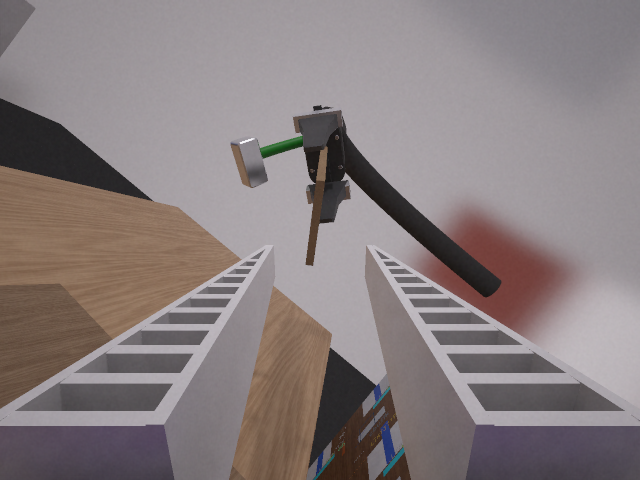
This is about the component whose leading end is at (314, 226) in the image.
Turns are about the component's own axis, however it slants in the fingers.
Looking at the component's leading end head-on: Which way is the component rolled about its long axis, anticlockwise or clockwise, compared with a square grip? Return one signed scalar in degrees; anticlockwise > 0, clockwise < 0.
-16
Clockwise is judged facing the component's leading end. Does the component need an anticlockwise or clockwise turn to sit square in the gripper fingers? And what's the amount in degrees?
16° anticlockwise
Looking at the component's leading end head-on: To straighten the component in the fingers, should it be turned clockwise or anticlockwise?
Anticlockwise
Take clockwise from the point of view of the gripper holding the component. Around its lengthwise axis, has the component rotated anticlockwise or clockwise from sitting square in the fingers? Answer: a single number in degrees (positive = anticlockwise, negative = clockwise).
16
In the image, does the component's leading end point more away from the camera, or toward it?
Toward
